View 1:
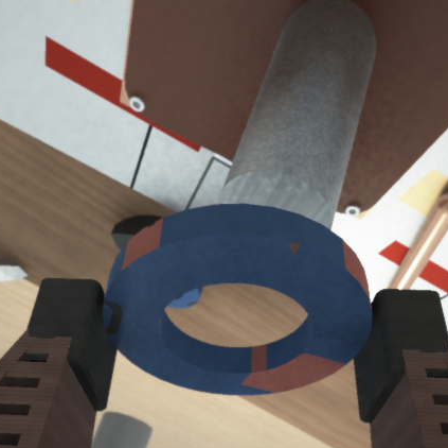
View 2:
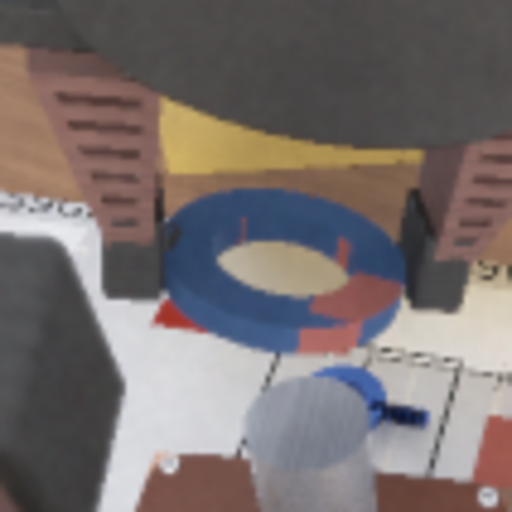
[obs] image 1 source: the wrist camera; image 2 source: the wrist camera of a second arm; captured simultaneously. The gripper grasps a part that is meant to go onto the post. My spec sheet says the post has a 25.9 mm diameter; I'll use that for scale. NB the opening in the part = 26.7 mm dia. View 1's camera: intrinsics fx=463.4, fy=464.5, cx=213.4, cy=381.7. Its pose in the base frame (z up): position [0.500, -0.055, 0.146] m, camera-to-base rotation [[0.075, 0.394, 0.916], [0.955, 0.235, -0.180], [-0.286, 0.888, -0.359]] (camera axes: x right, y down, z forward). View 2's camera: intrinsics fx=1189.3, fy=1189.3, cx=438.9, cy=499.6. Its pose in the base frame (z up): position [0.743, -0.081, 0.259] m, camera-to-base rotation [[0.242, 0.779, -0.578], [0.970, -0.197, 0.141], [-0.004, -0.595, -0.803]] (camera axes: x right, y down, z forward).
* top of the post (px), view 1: (273,218)
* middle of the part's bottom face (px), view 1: (236,306)
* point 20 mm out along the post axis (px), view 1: (250,291)
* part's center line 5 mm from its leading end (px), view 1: (235,329)
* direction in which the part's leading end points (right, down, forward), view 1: [0.06, -0.87, 0.49]
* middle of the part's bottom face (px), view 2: (282,281)
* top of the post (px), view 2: (306,422)
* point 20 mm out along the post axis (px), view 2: (296,354)
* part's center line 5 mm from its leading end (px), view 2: (285,259)
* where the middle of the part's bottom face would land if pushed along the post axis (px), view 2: (298,387)
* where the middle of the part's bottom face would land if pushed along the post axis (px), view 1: (275,183)
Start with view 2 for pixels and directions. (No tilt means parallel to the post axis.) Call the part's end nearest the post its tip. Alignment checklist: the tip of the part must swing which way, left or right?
right
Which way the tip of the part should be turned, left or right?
It should be turned to the right.
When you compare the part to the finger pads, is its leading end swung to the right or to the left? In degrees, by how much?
Unclear from this view: probably between 14° left and 21° right. I'd look again from closer, or from another side.
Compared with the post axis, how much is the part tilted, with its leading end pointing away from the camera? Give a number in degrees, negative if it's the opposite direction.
-7
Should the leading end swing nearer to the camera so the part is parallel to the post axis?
no
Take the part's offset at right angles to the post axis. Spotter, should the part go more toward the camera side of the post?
Yes
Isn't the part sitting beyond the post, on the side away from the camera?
Yes
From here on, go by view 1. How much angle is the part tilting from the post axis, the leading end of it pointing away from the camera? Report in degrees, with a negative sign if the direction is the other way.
9
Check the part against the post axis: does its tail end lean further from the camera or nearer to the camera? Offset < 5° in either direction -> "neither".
nearer
